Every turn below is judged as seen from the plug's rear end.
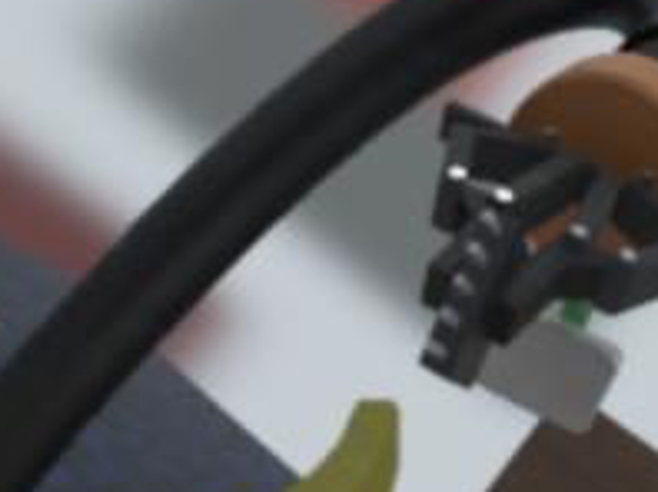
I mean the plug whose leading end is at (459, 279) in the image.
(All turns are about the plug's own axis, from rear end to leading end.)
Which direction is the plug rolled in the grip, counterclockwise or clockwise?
Clockwise
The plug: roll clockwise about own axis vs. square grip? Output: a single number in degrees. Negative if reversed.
+6
